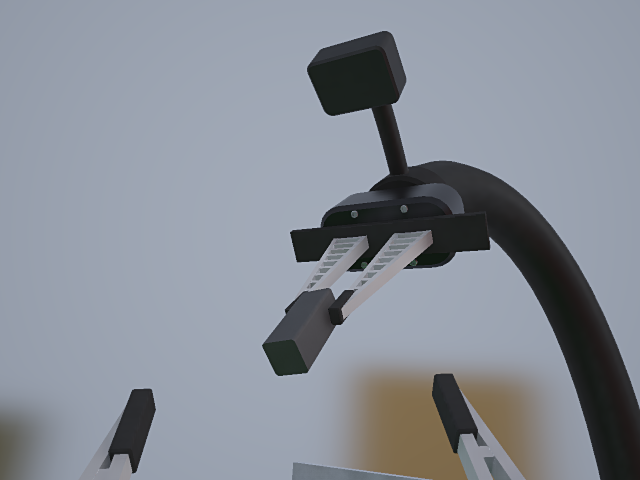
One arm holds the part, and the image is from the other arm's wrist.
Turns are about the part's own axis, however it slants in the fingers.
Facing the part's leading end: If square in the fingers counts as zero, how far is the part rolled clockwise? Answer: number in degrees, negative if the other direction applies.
-8

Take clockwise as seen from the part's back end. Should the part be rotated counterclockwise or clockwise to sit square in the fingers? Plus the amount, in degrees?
counterclockwise, 8 degrees
